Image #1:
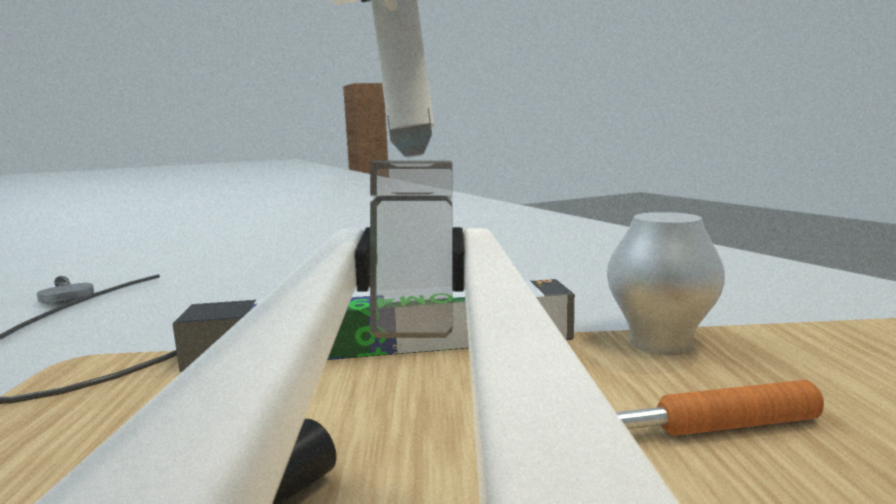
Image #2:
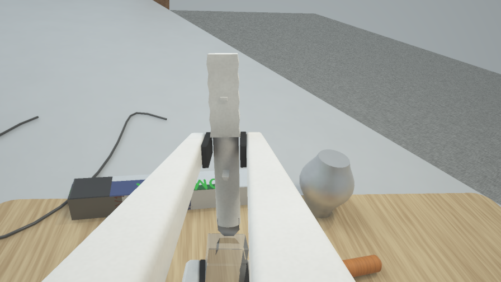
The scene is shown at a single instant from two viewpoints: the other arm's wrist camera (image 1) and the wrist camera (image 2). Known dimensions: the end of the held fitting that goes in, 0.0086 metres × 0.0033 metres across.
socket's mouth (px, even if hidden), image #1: (412, 164)
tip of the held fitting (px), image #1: (415, 156)
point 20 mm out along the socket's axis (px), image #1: (413, 66)
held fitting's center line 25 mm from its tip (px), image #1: (399, 35)
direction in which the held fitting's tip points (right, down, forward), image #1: [0.13, 0.99, -0.02]
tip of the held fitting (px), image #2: (229, 235)
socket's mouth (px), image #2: (227, 240)
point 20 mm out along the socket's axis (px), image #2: (233, 196)
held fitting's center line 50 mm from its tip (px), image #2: (225, 115)
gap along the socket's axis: 1.9 mm
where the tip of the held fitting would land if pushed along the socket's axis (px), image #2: (228, 239)
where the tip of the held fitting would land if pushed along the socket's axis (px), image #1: (415, 165)
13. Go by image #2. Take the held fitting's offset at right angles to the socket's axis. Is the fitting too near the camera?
No
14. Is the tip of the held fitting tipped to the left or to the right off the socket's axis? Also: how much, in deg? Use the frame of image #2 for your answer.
right, 8°
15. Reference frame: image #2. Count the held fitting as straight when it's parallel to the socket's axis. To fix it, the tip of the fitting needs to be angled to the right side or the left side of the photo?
It needs to be angled to the left side.
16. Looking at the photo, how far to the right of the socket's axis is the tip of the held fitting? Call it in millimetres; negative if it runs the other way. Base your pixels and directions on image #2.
0.2
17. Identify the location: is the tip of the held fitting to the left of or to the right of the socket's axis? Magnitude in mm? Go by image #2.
right, 0.2 mm
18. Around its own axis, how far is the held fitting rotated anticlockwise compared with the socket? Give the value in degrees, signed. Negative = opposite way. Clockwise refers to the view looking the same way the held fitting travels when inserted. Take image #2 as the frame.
-8
